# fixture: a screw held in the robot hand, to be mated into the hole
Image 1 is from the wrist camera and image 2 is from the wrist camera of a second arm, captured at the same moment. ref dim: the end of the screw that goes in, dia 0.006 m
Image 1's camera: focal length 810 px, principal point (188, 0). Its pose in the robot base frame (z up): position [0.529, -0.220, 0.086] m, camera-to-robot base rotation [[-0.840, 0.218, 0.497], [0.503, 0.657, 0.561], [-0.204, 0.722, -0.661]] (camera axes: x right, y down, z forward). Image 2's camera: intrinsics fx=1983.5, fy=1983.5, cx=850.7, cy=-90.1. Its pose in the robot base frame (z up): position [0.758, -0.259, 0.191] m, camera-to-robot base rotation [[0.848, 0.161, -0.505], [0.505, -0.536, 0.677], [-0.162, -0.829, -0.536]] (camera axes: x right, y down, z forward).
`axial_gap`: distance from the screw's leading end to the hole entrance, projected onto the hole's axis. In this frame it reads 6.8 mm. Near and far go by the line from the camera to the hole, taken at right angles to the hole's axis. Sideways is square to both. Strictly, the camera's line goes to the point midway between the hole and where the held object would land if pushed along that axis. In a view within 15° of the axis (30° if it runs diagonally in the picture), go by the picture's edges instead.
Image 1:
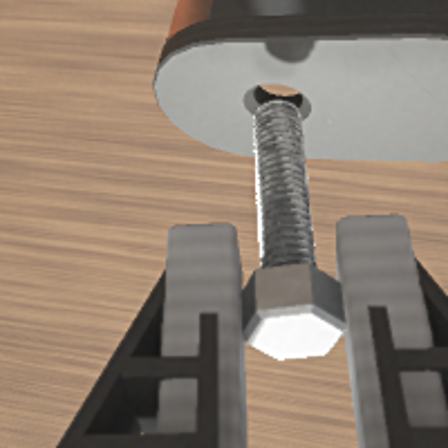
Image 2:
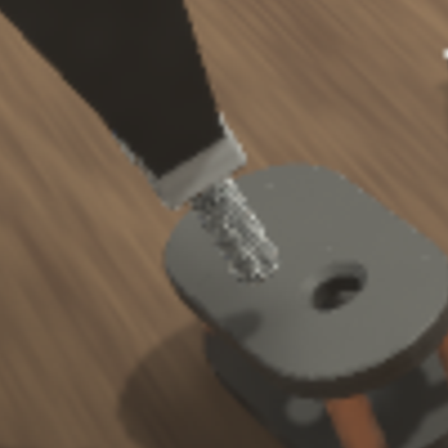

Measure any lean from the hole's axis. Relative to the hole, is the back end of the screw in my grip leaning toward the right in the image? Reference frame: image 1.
Yes
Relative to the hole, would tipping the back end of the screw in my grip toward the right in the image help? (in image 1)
No
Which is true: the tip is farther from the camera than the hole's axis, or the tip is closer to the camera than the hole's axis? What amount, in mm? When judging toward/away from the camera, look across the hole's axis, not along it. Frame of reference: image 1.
7.5 mm closer
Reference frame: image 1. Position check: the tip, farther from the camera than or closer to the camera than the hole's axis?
closer
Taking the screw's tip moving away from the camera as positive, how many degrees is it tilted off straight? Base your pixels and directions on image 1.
7°
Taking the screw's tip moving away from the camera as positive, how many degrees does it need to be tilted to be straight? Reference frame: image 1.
-7°
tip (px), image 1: (276, 114)
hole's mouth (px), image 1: (276, 104)
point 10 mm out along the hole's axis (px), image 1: (266, 167)
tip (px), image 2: (260, 271)
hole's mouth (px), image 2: (332, 286)
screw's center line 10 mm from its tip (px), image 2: (223, 211)
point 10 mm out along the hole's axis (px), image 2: (309, 229)
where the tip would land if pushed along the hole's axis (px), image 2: (277, 309)
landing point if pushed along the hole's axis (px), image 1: (283, 71)
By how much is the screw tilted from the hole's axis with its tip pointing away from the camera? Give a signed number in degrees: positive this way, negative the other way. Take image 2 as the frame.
-10
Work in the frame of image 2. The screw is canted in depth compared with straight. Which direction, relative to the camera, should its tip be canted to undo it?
Away from the camera
